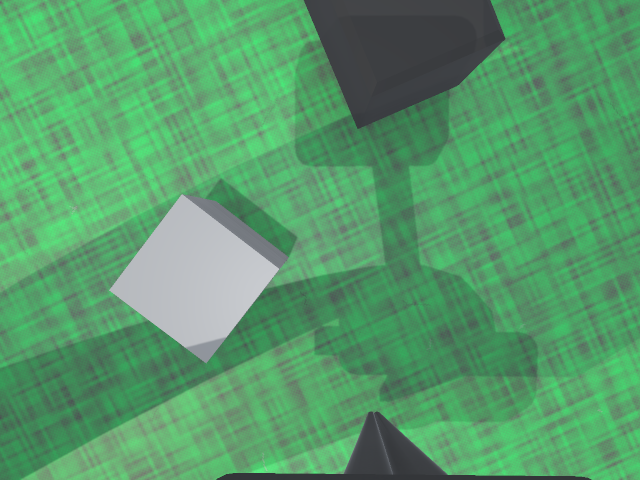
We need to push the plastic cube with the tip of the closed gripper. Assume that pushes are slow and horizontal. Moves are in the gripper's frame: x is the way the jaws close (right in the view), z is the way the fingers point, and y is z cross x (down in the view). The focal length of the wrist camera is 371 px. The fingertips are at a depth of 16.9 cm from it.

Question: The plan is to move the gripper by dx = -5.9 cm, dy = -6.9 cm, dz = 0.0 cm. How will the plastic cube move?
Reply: It slides, and turns counterclockwise by about 15° (seen from above).

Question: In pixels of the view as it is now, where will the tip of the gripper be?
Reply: (245, 265)
